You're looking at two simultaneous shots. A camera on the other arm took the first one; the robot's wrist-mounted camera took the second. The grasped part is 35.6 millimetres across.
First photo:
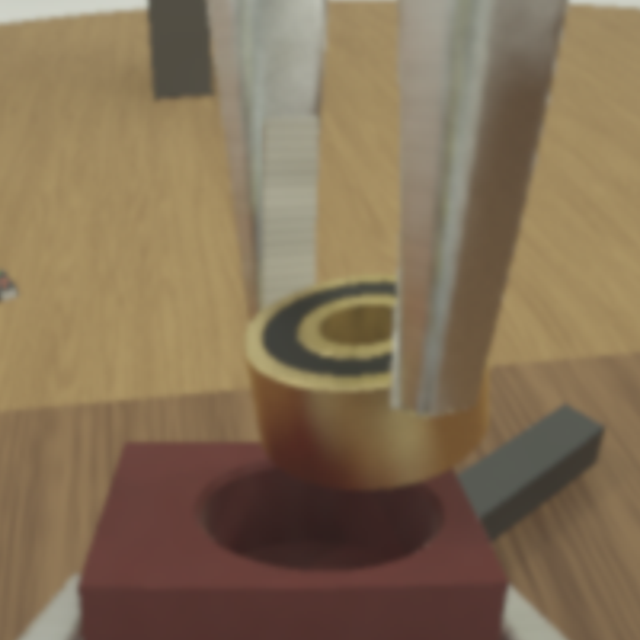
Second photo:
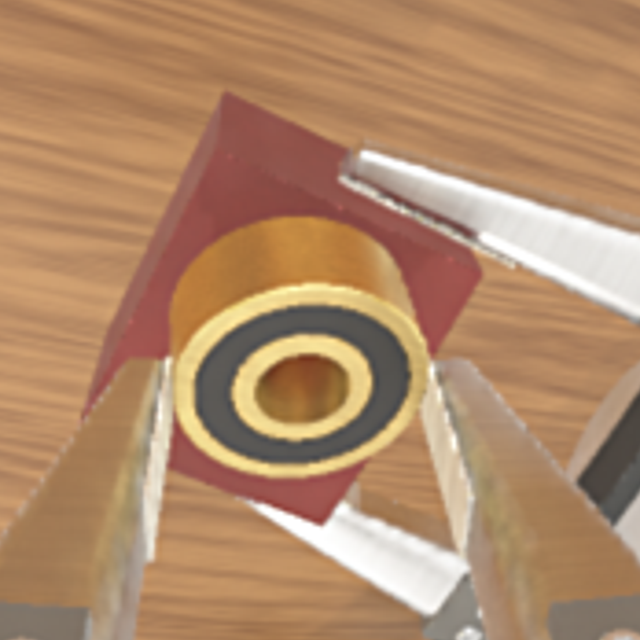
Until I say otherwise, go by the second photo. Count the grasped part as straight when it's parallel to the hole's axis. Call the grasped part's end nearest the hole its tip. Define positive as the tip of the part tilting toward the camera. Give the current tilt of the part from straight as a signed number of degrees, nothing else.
13.0
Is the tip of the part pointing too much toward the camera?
Yes
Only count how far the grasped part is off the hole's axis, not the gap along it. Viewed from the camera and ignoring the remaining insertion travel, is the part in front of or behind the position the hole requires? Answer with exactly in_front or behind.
in_front
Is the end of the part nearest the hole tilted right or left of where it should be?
left
